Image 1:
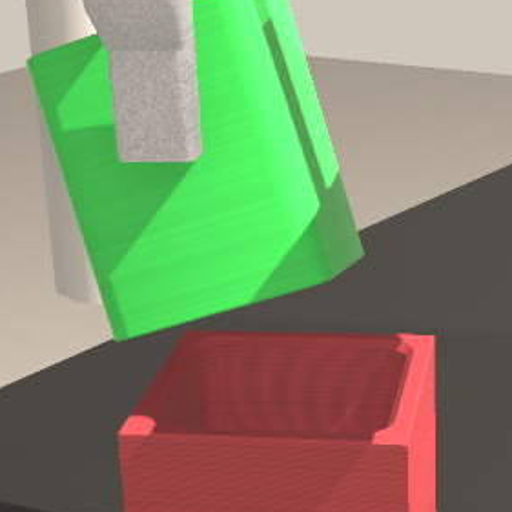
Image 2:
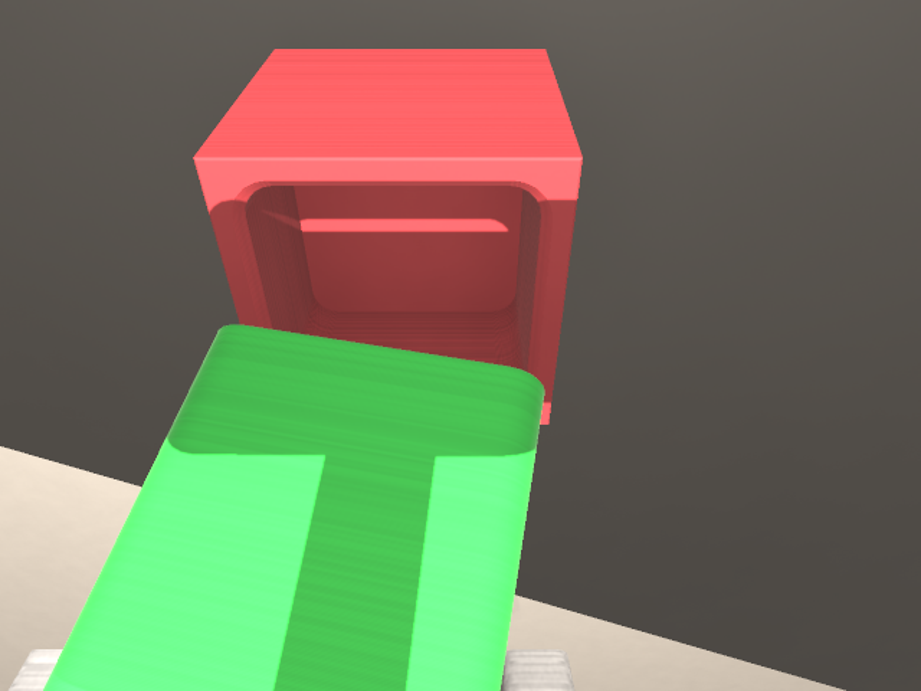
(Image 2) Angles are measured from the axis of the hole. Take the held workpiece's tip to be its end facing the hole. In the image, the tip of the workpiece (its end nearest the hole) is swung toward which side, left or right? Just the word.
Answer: right
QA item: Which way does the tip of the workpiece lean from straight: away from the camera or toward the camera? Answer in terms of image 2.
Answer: The tip leans 19° toward the camera.
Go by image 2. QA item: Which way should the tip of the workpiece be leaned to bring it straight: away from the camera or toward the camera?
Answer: The tip should be leaned 19° away from the camera.
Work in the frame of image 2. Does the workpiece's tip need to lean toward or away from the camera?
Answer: It needs to lean away from the camera.
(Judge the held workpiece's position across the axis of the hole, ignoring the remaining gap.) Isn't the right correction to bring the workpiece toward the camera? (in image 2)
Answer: Yes
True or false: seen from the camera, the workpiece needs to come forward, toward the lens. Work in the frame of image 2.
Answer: True
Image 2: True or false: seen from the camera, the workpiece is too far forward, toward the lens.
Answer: False
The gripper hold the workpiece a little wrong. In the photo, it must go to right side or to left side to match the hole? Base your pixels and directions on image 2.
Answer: Left side
